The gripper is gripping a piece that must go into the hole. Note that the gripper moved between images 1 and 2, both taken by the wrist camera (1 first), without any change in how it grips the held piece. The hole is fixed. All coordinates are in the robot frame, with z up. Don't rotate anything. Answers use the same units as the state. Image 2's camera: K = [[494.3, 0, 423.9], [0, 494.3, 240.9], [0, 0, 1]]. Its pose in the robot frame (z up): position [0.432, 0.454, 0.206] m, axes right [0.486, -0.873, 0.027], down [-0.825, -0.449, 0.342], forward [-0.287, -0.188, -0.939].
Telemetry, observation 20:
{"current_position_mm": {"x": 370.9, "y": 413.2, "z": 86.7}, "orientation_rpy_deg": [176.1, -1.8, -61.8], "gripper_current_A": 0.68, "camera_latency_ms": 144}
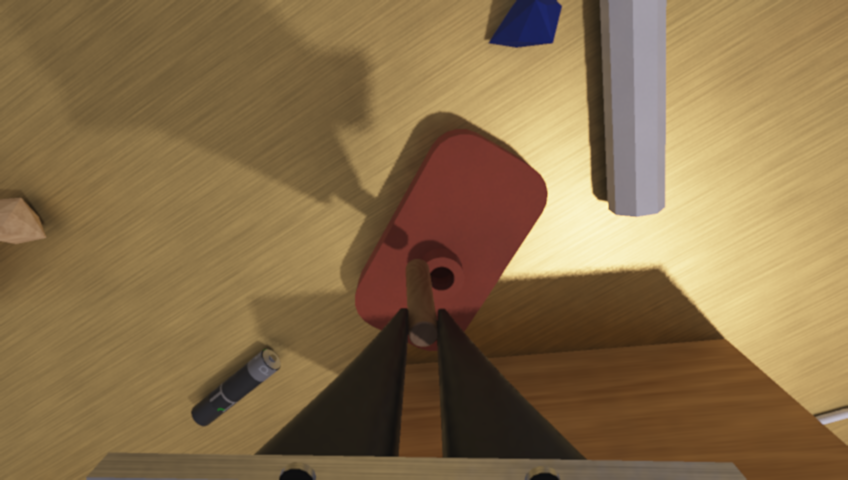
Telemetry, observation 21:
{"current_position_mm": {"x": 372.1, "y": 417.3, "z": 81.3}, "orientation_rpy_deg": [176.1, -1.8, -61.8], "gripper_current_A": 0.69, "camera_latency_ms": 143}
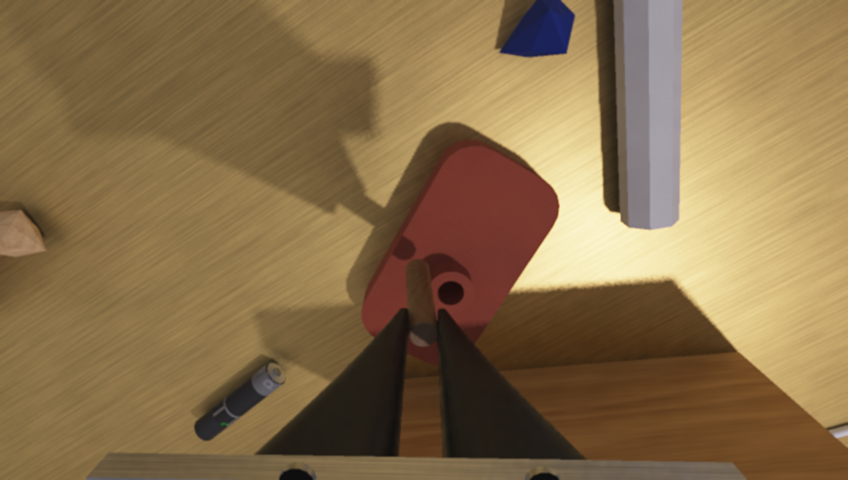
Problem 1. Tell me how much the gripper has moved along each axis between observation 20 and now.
{"x": 1.2, "y": 4.1, "z": -5.4}
